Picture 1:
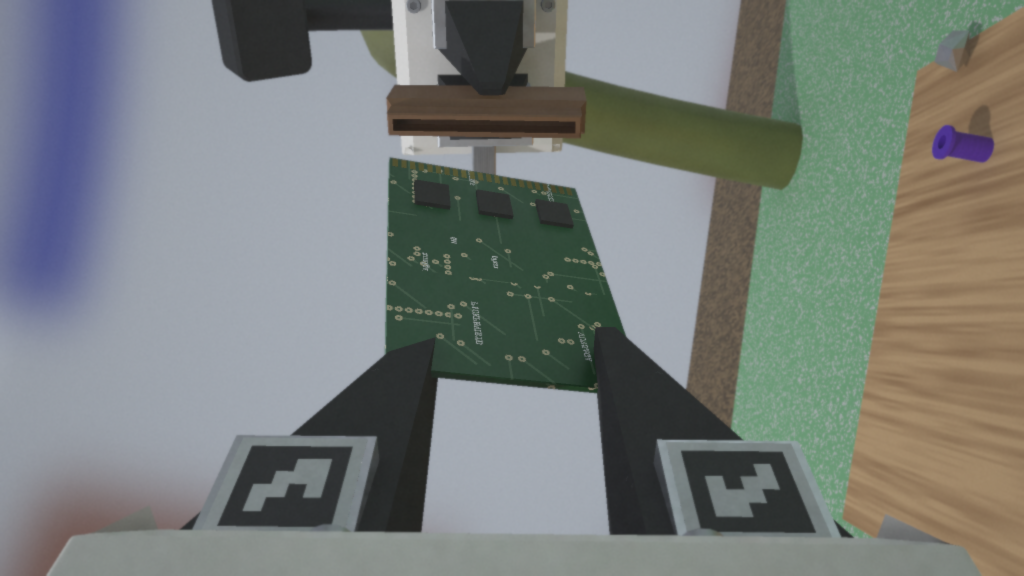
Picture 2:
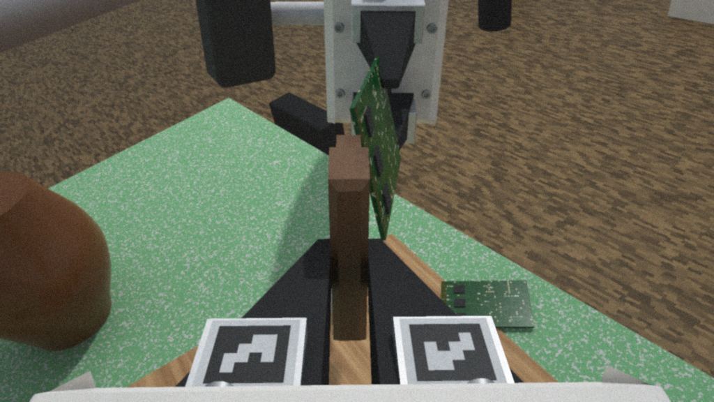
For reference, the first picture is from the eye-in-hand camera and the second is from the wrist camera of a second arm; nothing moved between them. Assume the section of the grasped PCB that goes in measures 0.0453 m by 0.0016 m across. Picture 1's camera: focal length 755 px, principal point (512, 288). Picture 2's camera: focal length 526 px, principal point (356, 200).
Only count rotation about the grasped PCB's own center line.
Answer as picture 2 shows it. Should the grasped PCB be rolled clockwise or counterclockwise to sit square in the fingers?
Clockwise
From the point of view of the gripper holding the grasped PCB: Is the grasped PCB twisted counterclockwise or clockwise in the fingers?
Clockwise
